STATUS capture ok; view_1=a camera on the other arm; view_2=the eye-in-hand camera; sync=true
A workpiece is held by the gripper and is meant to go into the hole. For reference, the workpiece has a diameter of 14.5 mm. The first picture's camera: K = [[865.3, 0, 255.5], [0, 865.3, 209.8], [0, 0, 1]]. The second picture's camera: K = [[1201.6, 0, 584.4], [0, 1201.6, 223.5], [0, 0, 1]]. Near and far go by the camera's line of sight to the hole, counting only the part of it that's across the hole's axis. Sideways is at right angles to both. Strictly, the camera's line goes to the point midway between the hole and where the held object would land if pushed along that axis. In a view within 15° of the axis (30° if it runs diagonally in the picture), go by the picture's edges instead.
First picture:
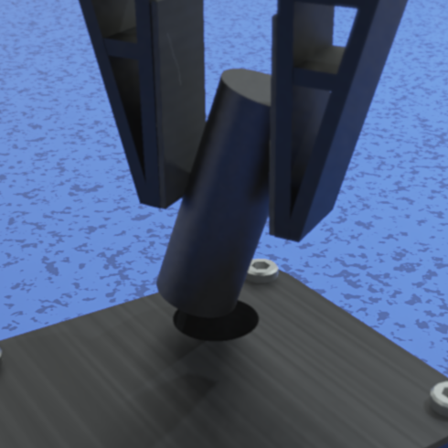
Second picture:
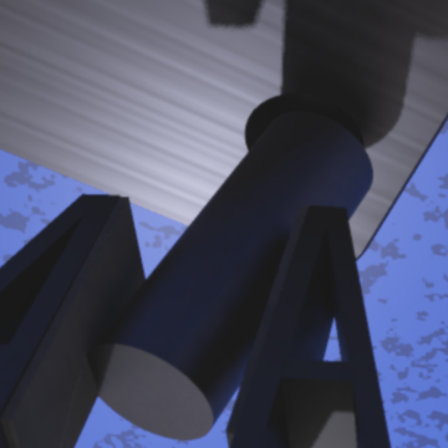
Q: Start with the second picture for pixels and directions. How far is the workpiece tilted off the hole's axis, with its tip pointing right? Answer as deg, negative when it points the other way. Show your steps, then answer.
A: Tip at [319, 158]
30 mm back along its center line: [194, 329]
If it were straight, that would be at [268, 327]
The difference has a component of 70.4 px left
At about 9.73 px/mm, that's 70.4 / 9.73 = 7.2 mm
Its rear end leans asin(7.2 / 30) = 14° that way, so its tip points right
Final answer: +14

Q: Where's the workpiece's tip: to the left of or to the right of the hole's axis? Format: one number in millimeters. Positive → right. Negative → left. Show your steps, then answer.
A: Tip at [319, 158], hole at [304, 143]
Gap along the axis ≈ 5.3 mm
Pushed straight in, it lands at [326, 133]
Its miss has a component of 18.6 px right
Scale that way ≈ 8.0 px/mm
Offset = 18.6 / 8.0 = 2.3 mm
Final answer: +2.3

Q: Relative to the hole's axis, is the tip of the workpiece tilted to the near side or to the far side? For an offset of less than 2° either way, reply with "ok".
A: Near side

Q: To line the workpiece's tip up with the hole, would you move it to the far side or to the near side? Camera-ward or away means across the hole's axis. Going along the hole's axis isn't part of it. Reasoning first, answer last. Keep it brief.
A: The second picture: tip at [319, 158], hole at [304, 143]
The first picture: tip at [196, 291], hole at [216, 318]
Let g be the gap along the axis, d the offset away from the second picture's camera, and s the offset to the right in the second picture
s ≈ 2.3 mm
In the second picture it looks 1.2 mm out along the axis: 0.61 g + 0.79 d - 0.01 s = 1.2
In the first picture it looks 4.6 mm out along the axis: 0.86 g + 0.34 d + 0.38 s = 4.6
Solving: g = 5.4 mm, d = -2.6 mm
Final answer: Far side
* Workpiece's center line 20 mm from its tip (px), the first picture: [229, 194]
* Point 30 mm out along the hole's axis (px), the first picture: [217, 159]
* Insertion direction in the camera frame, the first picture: [-0.02, 0.91, 0.40]
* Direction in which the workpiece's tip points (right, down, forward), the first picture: [-0.30, 0.84, 0.44]
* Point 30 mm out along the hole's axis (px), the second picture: [252, 302]
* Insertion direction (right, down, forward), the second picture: [0.01, -0.63, 0.77]
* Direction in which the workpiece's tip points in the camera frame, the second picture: [0.29, -0.65, 0.70]
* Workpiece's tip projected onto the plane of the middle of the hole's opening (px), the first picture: [196, 317]

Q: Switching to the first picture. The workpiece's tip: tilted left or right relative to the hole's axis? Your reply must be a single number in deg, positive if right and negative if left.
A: -16

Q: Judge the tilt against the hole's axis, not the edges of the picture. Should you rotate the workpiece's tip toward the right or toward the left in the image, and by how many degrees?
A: Toward the right, 16°
